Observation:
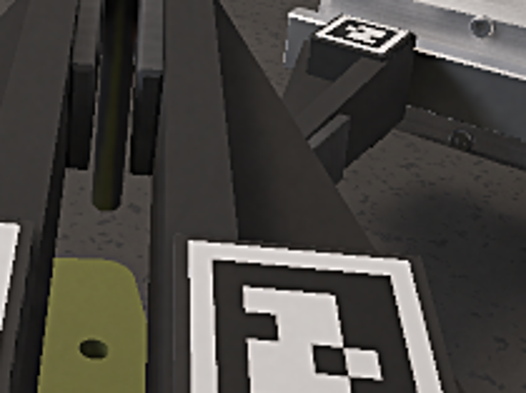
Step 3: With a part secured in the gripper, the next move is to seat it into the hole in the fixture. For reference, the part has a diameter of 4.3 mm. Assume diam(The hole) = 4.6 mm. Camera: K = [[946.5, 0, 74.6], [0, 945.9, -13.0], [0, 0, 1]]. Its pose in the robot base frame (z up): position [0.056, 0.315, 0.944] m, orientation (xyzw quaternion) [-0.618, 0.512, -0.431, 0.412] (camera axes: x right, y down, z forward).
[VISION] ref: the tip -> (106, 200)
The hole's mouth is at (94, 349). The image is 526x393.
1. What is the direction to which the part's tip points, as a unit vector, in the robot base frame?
[0.30, -0.04, -0.95]

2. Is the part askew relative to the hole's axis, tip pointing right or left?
right

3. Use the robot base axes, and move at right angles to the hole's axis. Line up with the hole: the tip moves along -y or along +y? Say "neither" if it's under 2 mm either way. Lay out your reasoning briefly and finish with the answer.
Move right ≈ 1.2 mm, along [0.00, -1.00, 0.00]
Move to the far side ≈ 0.3 mm, along [1.00, 0.00, 0.00]
y: 1.2 × -1.0 + 0.3 × 0.0 = -1.2 mm
Final answer: neither

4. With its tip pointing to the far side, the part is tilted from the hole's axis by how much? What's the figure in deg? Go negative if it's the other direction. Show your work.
If it were straight, the part would be seen about 61° from end-on
It's seen about 43° from end-on
Its top leans 61 - 43 = 18° to the near side, so its tip points to the far side
Final answer: +18

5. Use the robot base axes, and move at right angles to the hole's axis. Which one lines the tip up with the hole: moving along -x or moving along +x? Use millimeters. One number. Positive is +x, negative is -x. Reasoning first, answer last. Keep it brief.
Move right ≈ 1.2 mm, along [0.00, -1.00, 0.00]
Move to the far side ≈ 0.3 mm, along [1.00, 0.00, 0.00]
x: 1.2 × 0.0 + 0.3 × 1.0 = 0.3 mm
Final answer: +0.3

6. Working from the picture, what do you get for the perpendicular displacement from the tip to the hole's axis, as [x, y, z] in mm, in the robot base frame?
[0.3, -1.2, 0.0]
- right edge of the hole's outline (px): (109, 351)
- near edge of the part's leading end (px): (105, 211)
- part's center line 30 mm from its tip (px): (119, 32)
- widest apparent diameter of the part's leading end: 30 px
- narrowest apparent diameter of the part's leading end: 22 px
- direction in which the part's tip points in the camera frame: [-0.04, 0.83, 0.56]
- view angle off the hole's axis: 53 degrees
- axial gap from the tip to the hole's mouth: 25.2 mm
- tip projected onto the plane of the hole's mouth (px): (86, 349)
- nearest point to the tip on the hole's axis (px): (114, 200)
